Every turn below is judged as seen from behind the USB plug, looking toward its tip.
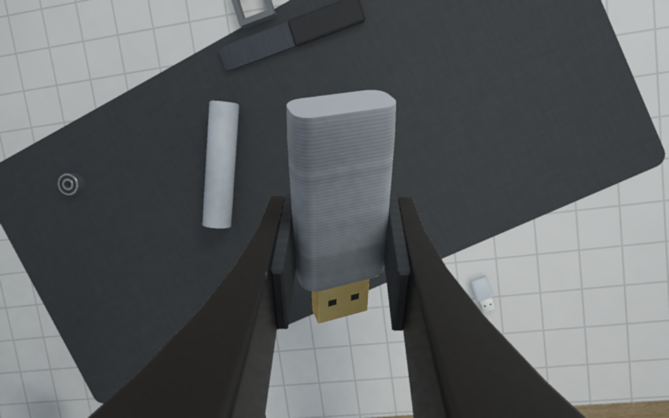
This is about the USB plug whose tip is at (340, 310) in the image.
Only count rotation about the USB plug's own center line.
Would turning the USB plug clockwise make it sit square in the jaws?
Yes

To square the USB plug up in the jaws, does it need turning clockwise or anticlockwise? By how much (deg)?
20° clockwise
